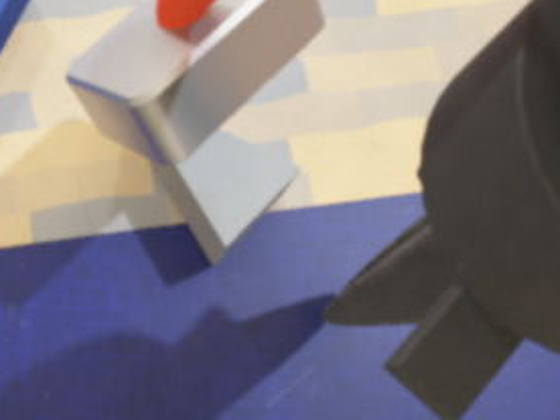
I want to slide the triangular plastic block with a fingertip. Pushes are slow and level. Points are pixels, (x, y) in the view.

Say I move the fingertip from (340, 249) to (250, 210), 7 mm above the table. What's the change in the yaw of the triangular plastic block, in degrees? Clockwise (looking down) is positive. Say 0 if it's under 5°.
0
